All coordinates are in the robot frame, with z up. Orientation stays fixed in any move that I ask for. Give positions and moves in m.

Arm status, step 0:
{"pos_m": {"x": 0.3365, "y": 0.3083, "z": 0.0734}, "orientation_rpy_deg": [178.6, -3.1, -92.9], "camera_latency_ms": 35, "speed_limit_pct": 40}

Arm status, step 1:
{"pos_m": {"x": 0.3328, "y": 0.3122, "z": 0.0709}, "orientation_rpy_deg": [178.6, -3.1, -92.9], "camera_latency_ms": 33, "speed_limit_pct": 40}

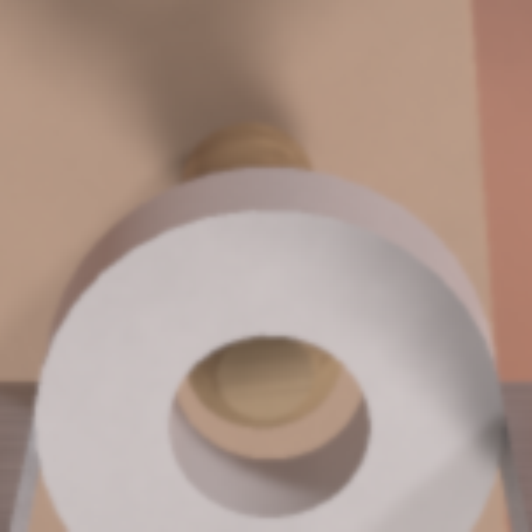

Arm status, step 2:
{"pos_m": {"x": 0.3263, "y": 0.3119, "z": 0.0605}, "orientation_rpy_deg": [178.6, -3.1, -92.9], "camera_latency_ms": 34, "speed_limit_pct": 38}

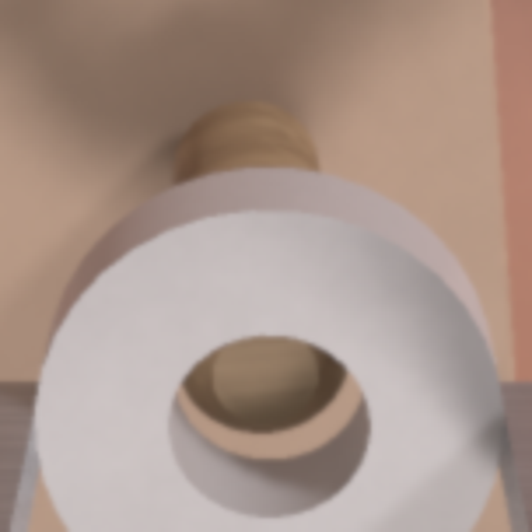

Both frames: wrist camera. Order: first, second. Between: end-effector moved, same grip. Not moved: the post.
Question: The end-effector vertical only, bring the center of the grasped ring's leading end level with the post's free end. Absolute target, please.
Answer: {"x": 0.3263, "y": 0.3119, "z": 0.0584}
